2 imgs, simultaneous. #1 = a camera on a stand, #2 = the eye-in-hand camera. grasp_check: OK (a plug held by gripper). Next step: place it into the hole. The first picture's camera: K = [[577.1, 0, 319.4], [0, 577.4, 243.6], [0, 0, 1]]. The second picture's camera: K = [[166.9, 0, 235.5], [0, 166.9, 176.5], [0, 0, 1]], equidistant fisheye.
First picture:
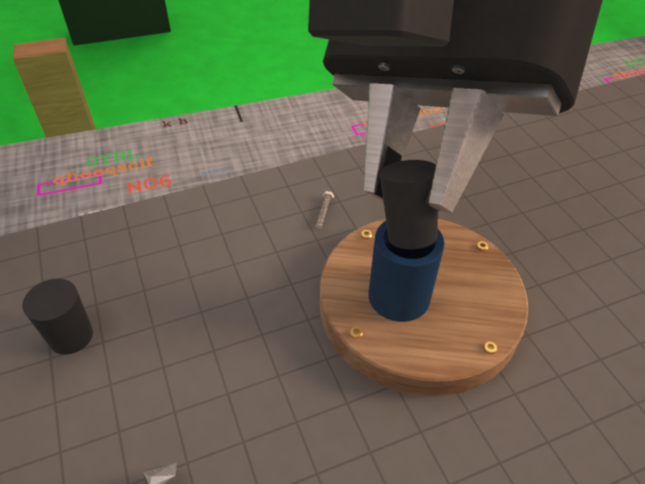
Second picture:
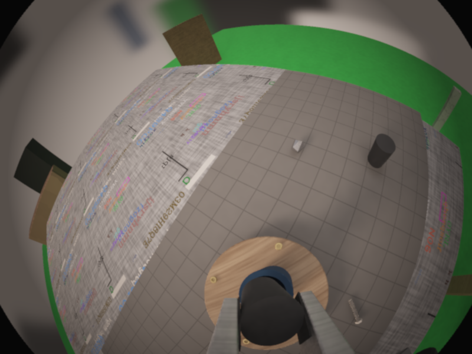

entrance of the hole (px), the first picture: [409, 239]
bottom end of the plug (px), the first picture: [412, 236]
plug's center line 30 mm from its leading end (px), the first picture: [409, 176]
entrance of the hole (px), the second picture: [265, 295]
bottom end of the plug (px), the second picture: [261, 294]
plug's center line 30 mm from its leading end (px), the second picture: [272, 320]
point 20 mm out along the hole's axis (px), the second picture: [259, 303]
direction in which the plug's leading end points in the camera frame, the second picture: [0.00, 0.30, 0.95]
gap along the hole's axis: 4 mm
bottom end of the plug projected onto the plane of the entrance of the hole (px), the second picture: [262, 293]
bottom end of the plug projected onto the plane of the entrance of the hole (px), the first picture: [411, 242]
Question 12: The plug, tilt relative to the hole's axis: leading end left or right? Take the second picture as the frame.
left
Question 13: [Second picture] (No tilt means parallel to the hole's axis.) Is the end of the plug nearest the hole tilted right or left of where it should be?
left
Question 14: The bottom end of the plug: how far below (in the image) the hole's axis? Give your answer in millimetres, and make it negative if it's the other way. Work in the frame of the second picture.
-1
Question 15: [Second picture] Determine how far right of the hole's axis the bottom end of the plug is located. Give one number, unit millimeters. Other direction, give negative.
-2
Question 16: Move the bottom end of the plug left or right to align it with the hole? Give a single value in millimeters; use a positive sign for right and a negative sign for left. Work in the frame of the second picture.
2
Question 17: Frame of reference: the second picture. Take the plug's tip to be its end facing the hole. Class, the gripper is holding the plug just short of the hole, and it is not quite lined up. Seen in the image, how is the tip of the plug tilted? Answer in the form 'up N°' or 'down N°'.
up 11°
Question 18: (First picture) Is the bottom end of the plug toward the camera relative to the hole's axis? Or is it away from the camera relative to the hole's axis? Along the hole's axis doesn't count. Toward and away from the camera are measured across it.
toward
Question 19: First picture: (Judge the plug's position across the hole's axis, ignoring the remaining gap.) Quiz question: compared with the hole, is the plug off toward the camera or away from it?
Toward it
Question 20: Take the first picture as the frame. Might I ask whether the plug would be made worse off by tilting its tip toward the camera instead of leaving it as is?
Yes
